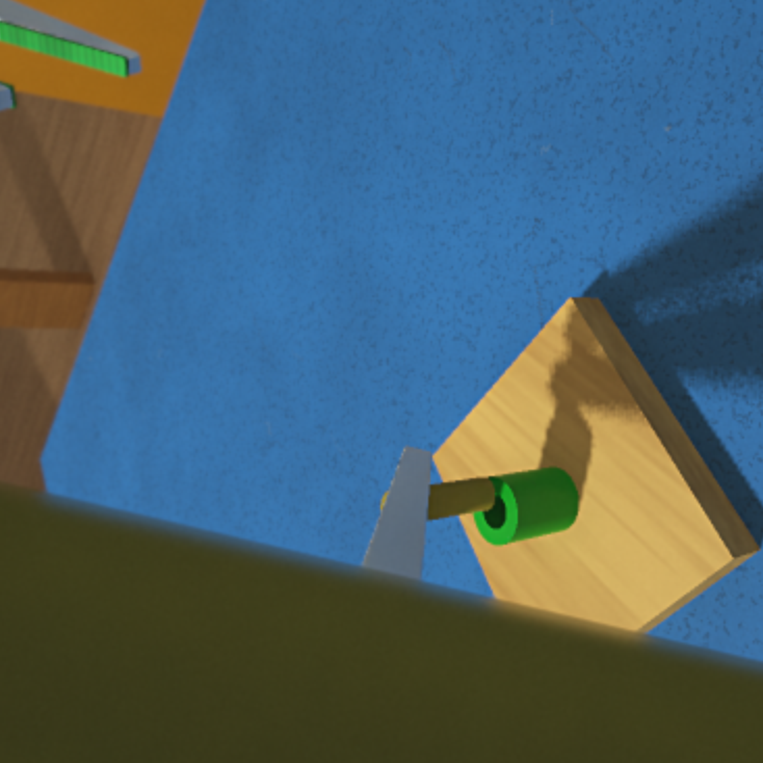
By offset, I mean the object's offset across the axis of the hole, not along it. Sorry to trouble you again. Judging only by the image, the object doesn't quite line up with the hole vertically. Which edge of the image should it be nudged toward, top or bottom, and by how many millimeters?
Bottom, 3.6 mm
